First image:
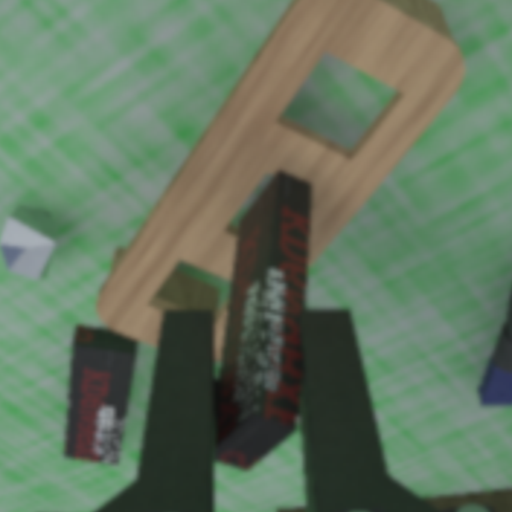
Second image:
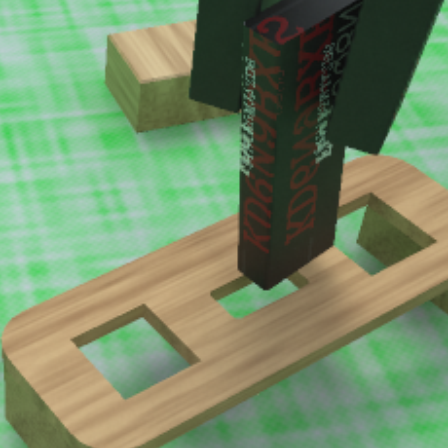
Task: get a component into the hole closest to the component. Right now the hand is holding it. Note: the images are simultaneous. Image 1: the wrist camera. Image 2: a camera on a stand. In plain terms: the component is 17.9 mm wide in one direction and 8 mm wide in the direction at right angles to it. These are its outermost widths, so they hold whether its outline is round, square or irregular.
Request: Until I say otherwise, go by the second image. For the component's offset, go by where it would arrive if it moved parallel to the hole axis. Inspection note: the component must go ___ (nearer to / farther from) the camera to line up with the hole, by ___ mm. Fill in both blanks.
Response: Nearer to, 4.9 mm

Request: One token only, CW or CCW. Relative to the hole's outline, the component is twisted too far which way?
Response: CCW

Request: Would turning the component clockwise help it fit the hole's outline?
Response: Yes.

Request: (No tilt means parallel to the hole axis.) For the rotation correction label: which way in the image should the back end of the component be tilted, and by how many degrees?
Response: Right, 6°

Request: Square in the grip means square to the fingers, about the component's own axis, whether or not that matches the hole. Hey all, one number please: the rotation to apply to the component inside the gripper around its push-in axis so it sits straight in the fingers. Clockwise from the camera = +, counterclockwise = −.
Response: -27°

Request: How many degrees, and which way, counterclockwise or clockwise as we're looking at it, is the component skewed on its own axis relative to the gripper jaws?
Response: 27 degrees clockwise

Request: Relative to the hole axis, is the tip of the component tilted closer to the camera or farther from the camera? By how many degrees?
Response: farther, 6°

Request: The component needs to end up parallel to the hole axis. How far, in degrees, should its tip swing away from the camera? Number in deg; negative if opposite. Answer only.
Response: -6
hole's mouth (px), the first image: x=261, y=210
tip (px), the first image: x=275, y=204
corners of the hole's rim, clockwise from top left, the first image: x=267, y=171, x=302, y=188, x=256, y=246, x=222, y=231
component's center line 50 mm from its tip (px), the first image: x=253, y=420
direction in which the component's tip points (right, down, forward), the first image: [0.12, -0.69, 0.71]
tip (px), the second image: x=285, y=256
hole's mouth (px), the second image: x=259, y=287
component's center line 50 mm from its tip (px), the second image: x=301, y=34
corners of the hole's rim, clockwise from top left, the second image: x=207, y=292, x=280, y=257, x=311, y=282, x=237, y=320
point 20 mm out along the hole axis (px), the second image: x=277, y=206
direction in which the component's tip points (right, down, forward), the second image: [0.13, 0.67, 0.73]
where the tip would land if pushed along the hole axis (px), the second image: x=281, y=274
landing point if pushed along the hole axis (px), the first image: x=274, y=189
